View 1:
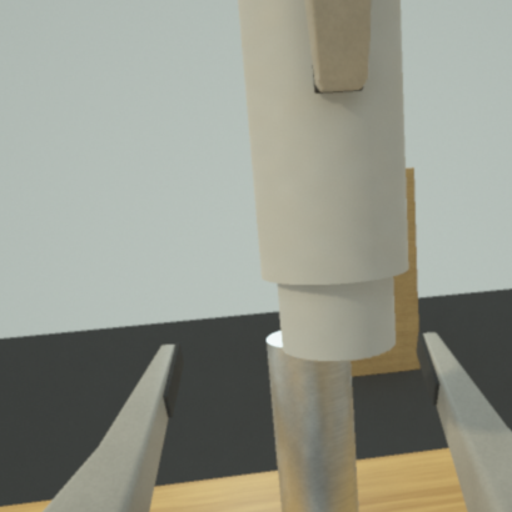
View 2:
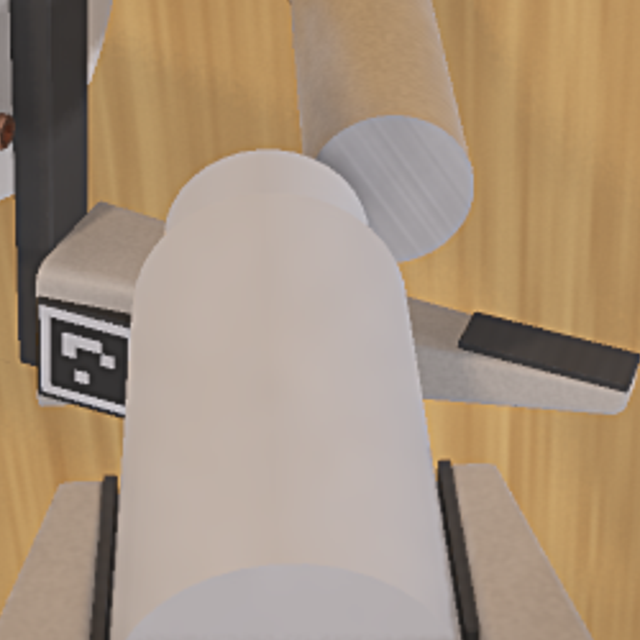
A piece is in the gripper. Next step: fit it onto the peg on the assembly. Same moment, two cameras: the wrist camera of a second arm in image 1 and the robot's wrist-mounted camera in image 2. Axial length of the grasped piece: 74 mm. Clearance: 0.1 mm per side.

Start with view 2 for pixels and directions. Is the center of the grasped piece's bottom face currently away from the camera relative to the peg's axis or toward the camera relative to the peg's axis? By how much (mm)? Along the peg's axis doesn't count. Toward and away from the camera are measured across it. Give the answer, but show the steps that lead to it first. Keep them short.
View 2: leading end at (266, 239), peg at (390, 191)
View 1: leading end at (338, 344), peg at (307, 336)
Let g be the gap along the axis, d the offset away from view 2's camera, and s the offset to the right in view 2
s ≈ -14.6 mm
In view 2 it looks 3.2 mm out along the axis: 0.49 g + 0.87 d + 0.06 s = 3.2
In view 1 it looks -2.2 mm out along the axis: 0.97 g + 0.04 d + 0.26 s = -2.2
Solving: g = 1.5 mm, d = 3.8 mm
So: Away, 3.8 mm
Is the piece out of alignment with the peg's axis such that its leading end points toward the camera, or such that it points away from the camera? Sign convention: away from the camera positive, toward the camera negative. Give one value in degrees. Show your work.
If it were straight, the piece would be seen about 31° from end-on
It's seen about 31° from end-on
Its back end leans 31 - 31 = 0°
So: 0
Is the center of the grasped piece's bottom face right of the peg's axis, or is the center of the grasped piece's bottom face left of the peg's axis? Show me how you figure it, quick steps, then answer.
Leading end at (266, 239), peg at (390, 191)
Gap along the axis ≈ 1.4 mm
Pushed straight on, it lands at (266, 233)
Its miss has a component of 127.3 px left
Scale that way ≈ 8.7 px/mm
Offset = 127.3 / 8.7 = 14.6 mm
So: Left
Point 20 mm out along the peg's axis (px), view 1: (301, 251)
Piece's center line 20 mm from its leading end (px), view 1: (333, 249)
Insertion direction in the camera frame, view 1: [0.07, 0.97, 0.21]
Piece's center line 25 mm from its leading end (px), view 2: (272, 362)
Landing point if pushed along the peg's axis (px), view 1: (339, 351)
